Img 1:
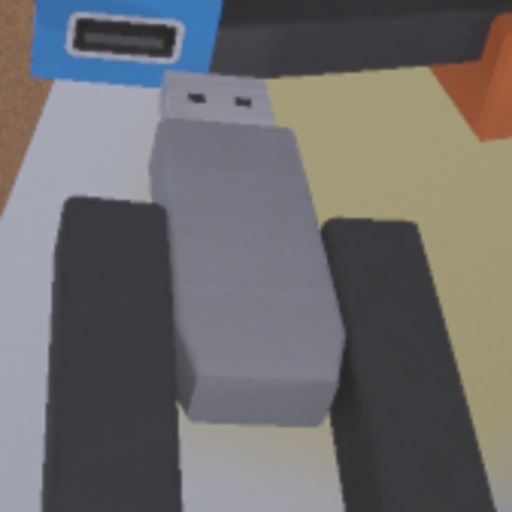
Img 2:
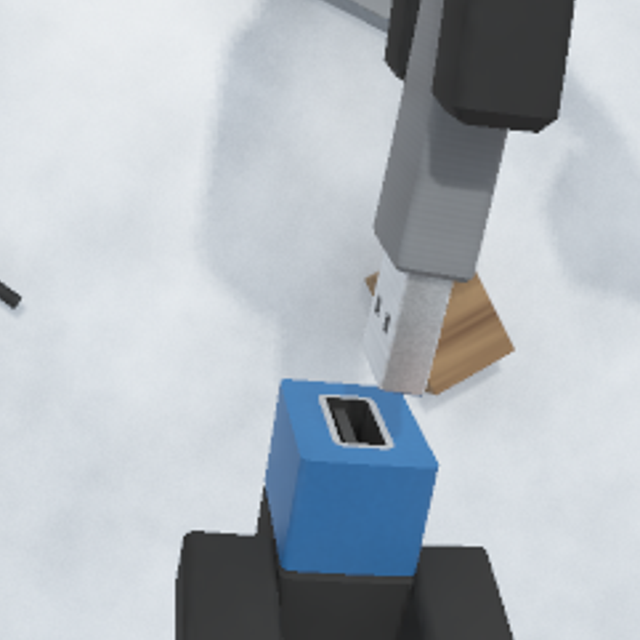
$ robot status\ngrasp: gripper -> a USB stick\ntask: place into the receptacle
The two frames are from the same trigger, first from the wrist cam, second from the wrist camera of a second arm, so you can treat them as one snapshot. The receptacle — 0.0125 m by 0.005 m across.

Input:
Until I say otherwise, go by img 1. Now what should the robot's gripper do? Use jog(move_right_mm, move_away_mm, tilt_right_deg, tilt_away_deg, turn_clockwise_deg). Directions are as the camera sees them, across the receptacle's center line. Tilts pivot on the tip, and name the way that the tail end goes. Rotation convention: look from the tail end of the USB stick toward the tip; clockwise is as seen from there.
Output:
jog(-9.8, -1.6, -1, 4, -2)
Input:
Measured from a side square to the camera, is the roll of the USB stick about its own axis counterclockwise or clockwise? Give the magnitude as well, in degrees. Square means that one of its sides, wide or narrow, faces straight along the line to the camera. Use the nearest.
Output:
Clockwise, 18°
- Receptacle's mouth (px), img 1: [124, 38]
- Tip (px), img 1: [211, 89]
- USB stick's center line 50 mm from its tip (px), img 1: [261, 398]
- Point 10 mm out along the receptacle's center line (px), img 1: [126, 86]
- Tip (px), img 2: [390, 371]
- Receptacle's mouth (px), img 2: [354, 420]
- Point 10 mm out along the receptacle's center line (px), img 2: [369, 335]
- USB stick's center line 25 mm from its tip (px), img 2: [449, 124]
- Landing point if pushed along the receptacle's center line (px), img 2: [374, 460]
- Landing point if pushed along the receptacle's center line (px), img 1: [205, 41]
